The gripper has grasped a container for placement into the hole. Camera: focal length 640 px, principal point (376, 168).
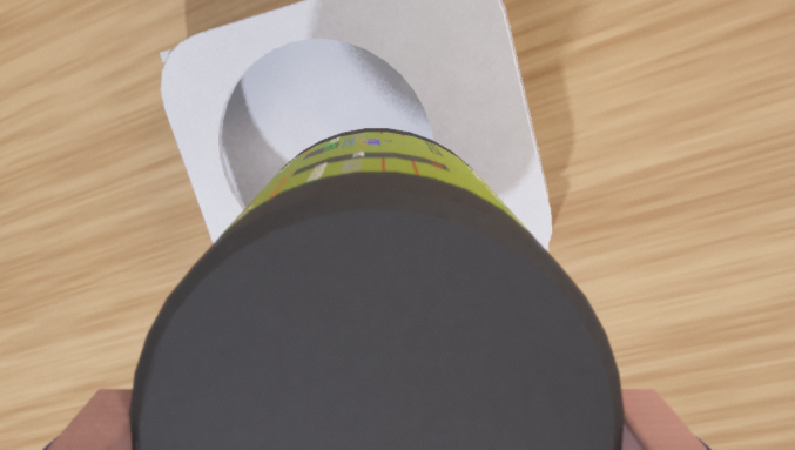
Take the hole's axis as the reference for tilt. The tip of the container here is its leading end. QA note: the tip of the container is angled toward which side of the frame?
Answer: Left
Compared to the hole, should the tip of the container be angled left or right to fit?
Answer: Right.
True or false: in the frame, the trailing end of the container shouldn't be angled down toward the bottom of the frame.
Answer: False
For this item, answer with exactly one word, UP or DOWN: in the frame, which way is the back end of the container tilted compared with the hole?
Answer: UP
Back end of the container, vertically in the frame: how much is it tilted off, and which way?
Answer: 7.4°, up
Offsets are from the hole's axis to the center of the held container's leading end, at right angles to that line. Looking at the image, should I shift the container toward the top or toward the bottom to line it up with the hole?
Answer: Shift it toward the top of the image.
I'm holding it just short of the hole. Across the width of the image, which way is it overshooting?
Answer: To the right.
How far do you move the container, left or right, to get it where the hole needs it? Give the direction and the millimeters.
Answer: 22.1 mm left
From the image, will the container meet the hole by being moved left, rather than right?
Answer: Yes
